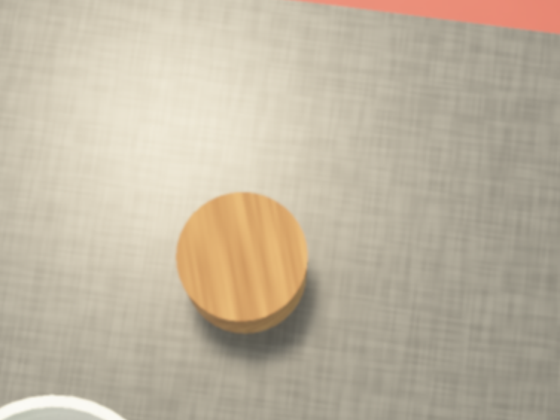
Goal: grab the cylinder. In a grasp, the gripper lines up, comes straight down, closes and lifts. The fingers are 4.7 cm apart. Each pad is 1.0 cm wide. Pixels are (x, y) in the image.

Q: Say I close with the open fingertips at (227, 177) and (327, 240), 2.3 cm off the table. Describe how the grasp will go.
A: It slips out as the fingers close.
